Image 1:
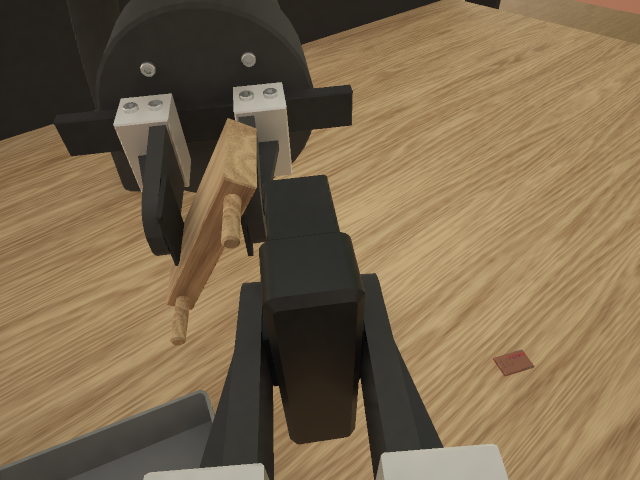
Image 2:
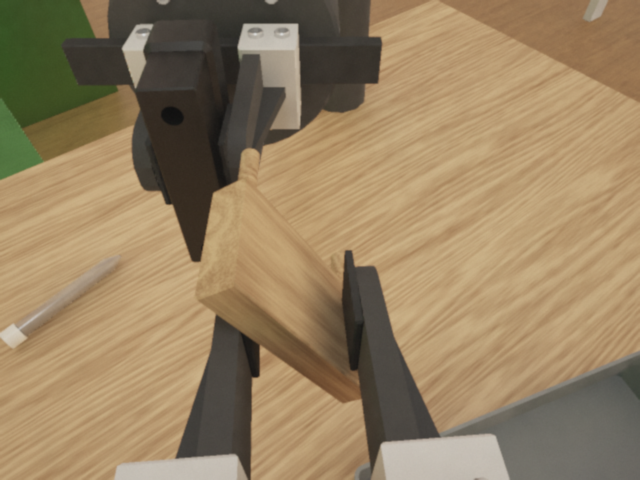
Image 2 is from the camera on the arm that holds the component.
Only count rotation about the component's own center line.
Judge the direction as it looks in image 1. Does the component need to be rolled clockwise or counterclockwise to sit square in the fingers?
counterclockwise

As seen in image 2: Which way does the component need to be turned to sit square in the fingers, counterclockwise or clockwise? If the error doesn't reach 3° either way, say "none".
clockwise

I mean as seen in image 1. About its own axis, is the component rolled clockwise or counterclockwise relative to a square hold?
clockwise
